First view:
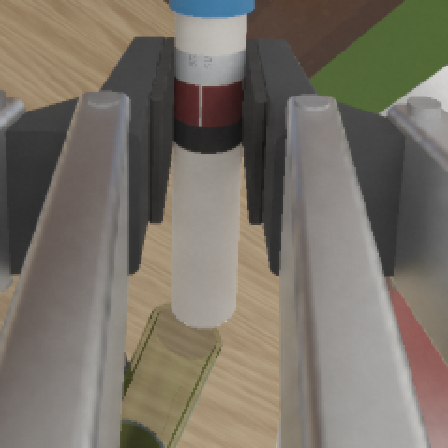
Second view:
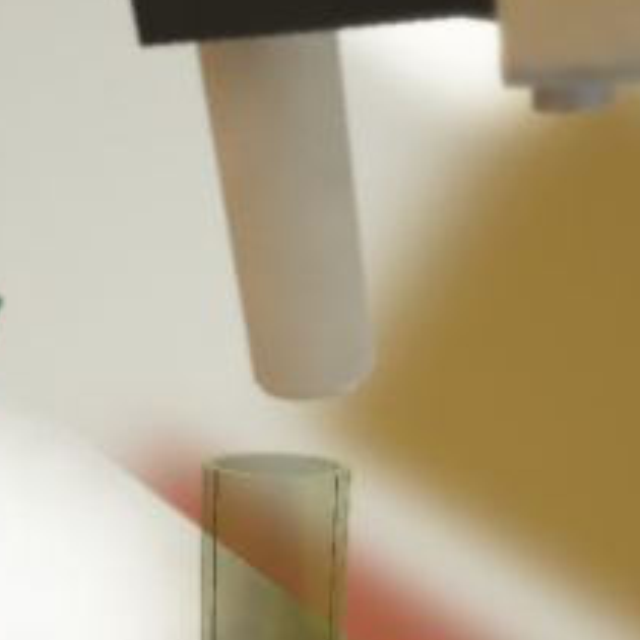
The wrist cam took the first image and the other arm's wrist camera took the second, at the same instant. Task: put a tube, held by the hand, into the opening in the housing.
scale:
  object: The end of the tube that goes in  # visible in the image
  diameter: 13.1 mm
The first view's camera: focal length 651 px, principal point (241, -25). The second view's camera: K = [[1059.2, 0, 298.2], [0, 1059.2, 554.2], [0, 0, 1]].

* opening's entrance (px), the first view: (185, 332)
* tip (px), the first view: (203, 307)
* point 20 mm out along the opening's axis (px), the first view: (220, 253)
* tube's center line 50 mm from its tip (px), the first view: (209, 72)
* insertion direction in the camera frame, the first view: [-0.38, 0.91, 0.18]
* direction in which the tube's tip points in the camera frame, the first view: [-0.03, 0.98, 0.20]
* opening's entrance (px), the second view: (276, 464)
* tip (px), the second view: (314, 377)
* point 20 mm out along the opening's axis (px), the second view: (282, 280)
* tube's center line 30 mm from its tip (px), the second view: (272, 79)
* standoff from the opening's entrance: 0.0099 m
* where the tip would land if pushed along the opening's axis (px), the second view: (311, 468)
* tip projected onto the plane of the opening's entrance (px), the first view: (186, 347)

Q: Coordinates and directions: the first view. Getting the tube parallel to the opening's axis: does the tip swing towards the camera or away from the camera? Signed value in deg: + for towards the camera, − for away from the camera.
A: 4.7

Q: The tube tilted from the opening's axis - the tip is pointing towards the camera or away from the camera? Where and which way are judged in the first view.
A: away

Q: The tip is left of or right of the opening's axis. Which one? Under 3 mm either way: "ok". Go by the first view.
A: ok

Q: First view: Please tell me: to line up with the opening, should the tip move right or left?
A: left

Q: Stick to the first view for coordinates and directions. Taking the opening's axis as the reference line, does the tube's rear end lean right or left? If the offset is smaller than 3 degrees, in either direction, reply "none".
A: left

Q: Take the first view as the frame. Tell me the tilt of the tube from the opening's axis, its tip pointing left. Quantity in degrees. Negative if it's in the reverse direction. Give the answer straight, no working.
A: -19.6

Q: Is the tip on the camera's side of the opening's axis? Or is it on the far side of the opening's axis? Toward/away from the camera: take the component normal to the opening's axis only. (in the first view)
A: camera's side

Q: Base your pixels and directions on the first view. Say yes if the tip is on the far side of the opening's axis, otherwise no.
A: no
